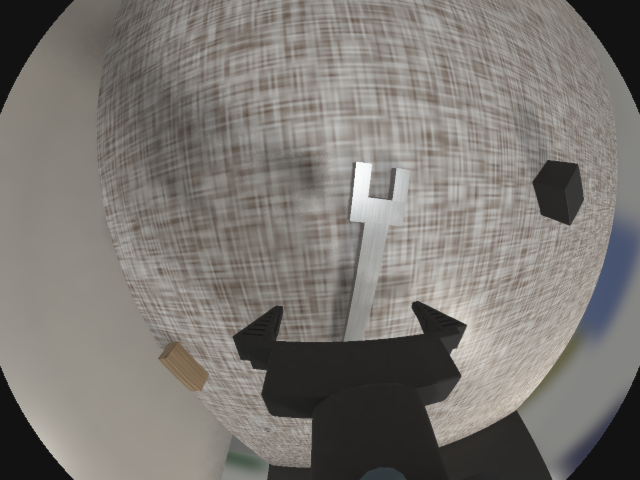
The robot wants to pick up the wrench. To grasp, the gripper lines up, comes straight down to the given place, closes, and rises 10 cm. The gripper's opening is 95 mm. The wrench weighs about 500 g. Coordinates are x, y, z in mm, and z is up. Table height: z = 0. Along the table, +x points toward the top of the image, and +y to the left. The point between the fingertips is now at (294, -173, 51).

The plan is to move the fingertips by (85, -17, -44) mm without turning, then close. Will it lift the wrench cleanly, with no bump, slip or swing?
No.

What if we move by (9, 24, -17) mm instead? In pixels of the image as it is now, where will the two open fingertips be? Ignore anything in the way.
(255, 284) and (378, 284)
